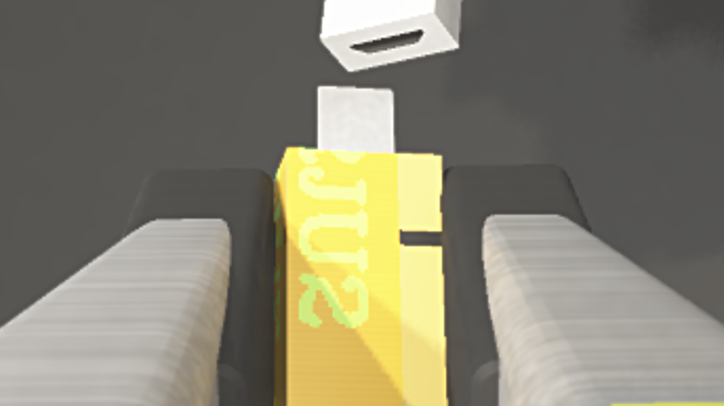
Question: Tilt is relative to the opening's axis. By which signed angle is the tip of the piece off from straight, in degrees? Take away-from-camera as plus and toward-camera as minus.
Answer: -10.8°
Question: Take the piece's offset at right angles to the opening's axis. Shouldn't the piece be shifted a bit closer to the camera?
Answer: Yes
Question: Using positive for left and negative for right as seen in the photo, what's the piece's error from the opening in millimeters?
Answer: +2 mm
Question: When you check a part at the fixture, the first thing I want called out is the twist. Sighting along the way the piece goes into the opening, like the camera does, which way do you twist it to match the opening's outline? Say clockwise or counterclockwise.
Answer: counterclockwise
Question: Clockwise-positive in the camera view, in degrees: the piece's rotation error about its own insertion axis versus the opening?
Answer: 38.7°
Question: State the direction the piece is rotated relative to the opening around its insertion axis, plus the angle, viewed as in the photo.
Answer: clockwise, 38.7°
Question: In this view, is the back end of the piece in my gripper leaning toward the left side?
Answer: No
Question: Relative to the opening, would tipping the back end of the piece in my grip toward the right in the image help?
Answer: No
